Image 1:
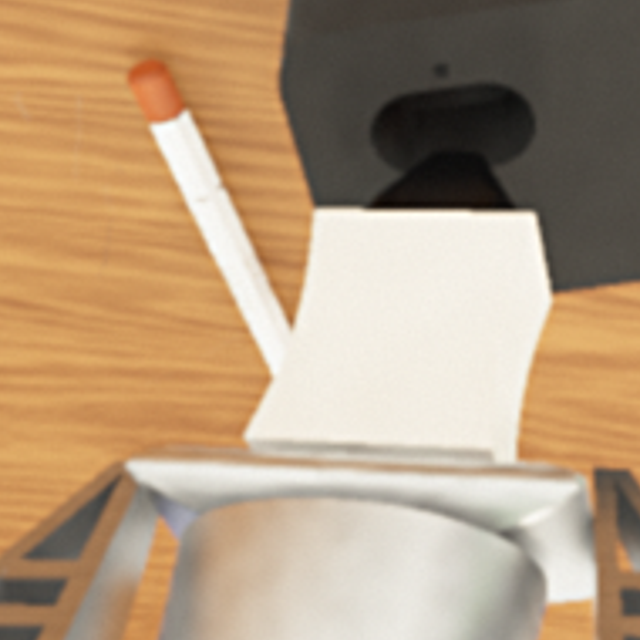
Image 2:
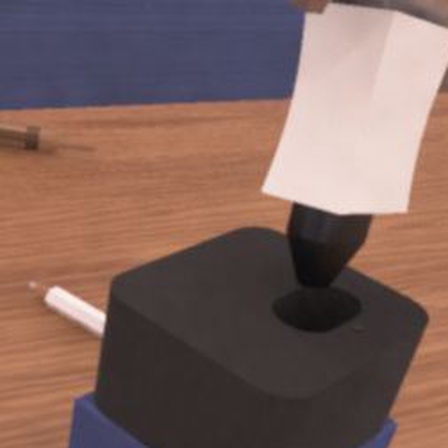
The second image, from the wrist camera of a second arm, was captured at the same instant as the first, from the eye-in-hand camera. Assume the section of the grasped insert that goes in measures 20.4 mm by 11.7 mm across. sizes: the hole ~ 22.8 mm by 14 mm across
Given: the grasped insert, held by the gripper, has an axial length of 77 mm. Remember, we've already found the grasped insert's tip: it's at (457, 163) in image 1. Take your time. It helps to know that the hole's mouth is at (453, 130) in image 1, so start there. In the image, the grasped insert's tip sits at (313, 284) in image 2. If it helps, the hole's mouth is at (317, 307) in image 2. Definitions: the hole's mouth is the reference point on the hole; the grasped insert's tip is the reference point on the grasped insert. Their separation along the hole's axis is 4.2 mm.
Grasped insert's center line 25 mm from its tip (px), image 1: (424, 307)
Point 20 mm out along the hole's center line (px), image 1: (456, 221)
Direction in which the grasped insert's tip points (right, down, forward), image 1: [0.13, -0.78, 0.61]
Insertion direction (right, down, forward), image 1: [-0.08, -0.66, 0.74]
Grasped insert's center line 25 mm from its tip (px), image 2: (347, 159)
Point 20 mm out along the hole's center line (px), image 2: (346, 218)
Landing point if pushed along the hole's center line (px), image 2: (307, 302)
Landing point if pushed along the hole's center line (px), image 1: (457, 145)
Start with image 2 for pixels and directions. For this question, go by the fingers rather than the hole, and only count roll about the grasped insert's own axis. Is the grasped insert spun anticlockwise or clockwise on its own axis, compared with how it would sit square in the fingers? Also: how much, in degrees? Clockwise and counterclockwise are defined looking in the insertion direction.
7 degrees anticlockwise
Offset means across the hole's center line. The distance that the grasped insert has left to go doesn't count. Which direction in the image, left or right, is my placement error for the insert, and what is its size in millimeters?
Left, 2.3 mm
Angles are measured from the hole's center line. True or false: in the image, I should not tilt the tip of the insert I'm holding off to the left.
False
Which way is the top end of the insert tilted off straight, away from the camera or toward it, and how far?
Away from the camera, 15 degrees
